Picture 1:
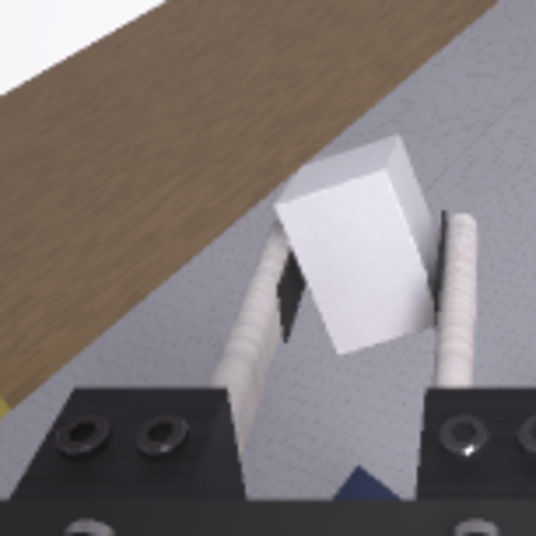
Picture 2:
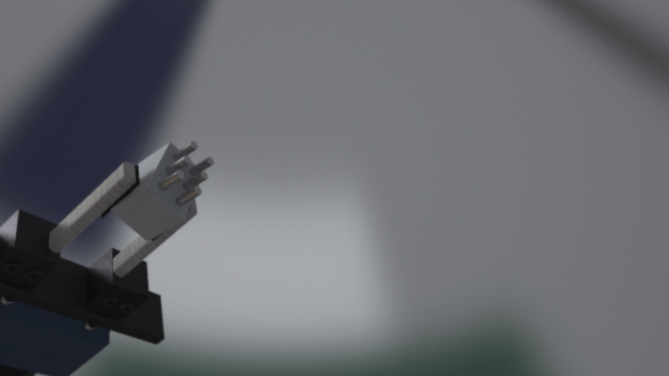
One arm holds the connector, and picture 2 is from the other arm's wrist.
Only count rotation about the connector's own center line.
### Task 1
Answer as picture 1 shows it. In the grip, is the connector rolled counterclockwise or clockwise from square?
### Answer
counterclockwise

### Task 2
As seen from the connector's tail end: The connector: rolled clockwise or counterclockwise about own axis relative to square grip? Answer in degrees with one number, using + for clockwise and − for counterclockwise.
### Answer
-19

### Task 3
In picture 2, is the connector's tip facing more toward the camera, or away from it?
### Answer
toward

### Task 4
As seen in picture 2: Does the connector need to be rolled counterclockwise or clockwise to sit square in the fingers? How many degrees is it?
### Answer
counterclockwise, 19°
